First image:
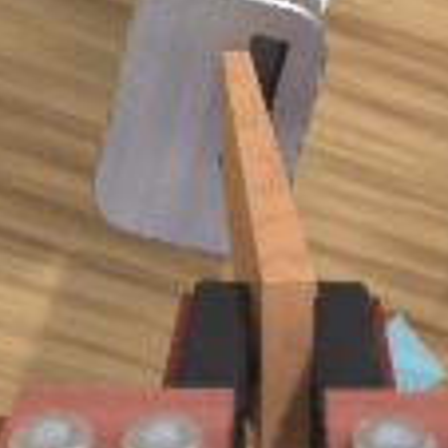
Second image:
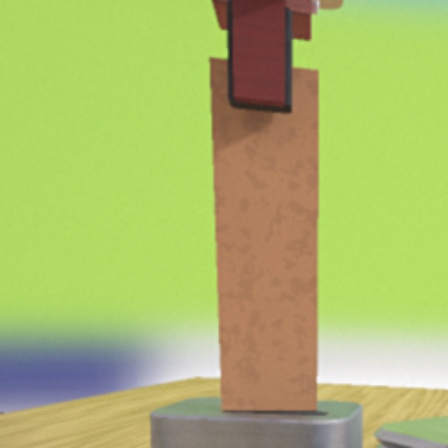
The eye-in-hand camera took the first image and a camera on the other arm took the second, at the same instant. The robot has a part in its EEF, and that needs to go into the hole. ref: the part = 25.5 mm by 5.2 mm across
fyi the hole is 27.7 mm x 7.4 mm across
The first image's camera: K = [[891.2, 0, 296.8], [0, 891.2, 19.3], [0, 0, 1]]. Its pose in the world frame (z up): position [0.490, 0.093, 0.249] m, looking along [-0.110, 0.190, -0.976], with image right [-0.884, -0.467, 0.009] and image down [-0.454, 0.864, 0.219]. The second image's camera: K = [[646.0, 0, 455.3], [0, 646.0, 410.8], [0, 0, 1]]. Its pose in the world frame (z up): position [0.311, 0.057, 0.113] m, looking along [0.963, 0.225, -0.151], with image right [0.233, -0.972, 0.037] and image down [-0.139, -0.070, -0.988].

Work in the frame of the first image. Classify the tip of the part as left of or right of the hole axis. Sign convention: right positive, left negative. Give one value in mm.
-3.2
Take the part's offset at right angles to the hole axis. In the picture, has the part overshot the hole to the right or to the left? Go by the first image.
It has overshot to the left.
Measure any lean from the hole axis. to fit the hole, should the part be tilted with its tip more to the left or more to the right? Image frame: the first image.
right
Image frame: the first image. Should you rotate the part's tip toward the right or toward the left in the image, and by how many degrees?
Toward the right, 7°
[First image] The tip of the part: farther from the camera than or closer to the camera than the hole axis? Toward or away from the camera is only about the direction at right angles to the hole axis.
Farther
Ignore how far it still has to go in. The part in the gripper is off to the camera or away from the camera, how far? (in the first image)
Away from the camera, 2.3 mm.
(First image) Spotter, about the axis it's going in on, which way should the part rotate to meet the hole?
Clockwise
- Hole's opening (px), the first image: (253, 104)
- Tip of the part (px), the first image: (235, 113)
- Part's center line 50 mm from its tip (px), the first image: (256, 228)
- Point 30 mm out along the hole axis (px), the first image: (246, 162)
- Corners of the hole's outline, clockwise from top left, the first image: (252, 32), (290, 42), (254, 173), (217, 164)
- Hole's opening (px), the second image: (276, 412)
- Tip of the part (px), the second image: (270, 408)
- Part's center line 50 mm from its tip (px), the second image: (268, 222)
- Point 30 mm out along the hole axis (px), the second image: (276, 301)
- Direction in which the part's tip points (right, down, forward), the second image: [-0.06, 0.96, 0.26]
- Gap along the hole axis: 0.4 mm
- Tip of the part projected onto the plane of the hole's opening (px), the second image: (270, 410)
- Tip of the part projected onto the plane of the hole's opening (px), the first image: (235, 113)
